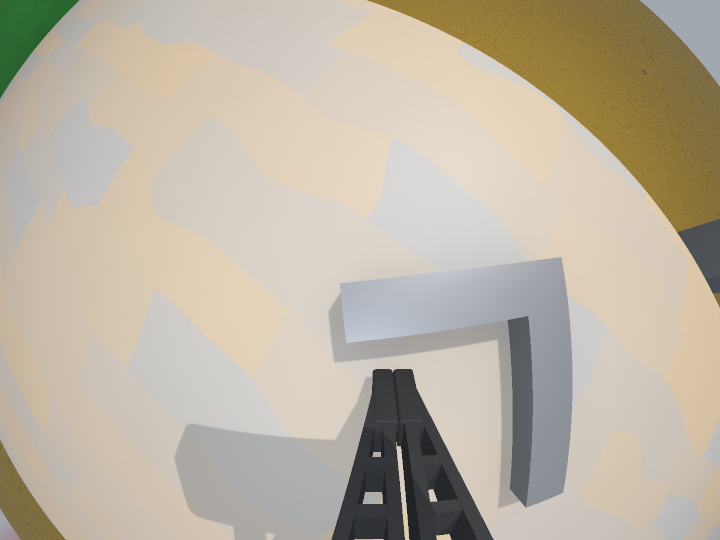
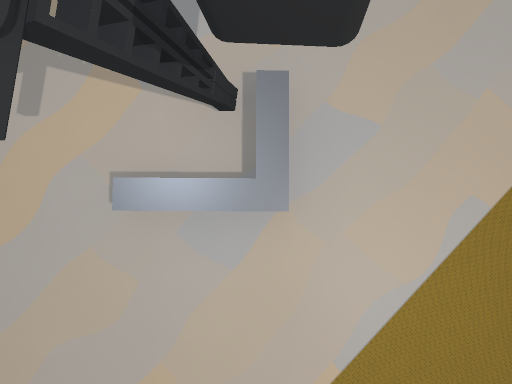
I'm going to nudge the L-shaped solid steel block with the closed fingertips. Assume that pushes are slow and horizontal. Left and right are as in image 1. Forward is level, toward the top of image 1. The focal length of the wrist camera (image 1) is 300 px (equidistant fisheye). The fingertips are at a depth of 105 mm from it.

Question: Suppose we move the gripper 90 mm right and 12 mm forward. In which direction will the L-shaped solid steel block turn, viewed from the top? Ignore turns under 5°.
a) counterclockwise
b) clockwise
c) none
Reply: c

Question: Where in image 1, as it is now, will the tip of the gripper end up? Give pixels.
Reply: [587, 335]

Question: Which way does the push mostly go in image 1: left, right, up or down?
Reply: right
